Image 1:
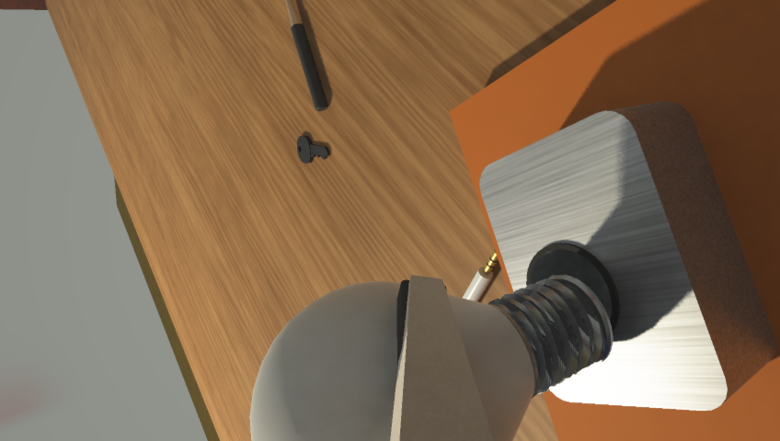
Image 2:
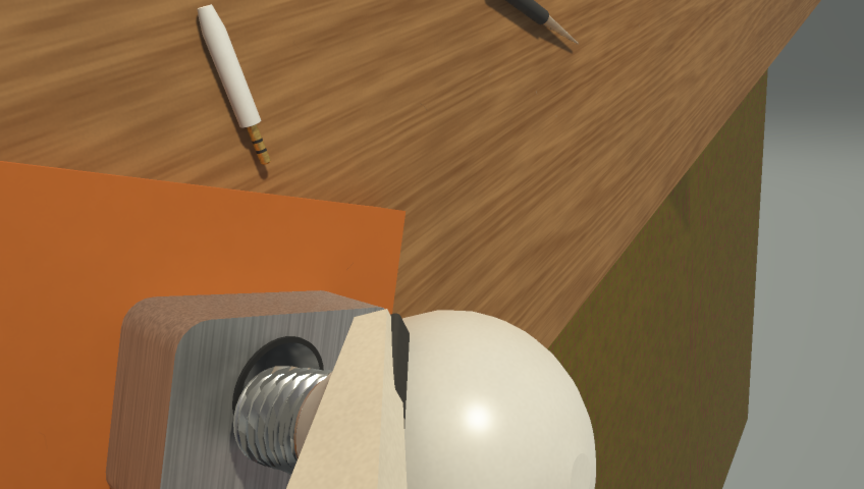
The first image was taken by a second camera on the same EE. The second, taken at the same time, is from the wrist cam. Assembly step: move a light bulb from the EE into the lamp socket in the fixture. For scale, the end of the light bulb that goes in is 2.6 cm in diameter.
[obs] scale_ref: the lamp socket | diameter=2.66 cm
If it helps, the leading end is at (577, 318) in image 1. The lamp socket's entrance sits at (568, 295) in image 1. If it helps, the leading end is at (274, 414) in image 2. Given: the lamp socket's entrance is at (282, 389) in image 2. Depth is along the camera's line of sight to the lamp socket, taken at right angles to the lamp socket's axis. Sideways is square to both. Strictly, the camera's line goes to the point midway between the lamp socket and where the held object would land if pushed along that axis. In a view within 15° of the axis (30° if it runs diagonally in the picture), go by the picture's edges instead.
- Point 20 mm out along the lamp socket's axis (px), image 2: (330, 412)
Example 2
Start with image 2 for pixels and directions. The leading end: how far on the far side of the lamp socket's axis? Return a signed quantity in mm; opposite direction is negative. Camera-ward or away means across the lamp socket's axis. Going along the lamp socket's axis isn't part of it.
-2.7
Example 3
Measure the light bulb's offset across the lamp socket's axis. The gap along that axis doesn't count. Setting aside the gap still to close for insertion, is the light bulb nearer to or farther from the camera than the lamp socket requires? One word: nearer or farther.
nearer
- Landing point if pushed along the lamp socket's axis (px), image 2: (263, 408)
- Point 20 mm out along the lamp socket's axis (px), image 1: (520, 317)
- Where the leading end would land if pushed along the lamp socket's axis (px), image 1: (587, 313)
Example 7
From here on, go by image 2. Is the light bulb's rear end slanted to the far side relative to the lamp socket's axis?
No
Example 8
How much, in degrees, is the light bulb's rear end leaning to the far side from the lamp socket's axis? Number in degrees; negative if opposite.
-7
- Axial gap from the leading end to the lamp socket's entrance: 4.6 mm
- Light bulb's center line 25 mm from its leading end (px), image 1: (502, 352)
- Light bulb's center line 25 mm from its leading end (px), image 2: (337, 427)
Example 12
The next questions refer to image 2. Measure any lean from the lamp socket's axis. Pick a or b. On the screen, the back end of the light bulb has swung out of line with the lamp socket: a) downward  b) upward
b
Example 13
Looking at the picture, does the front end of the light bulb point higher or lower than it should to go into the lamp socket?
lower
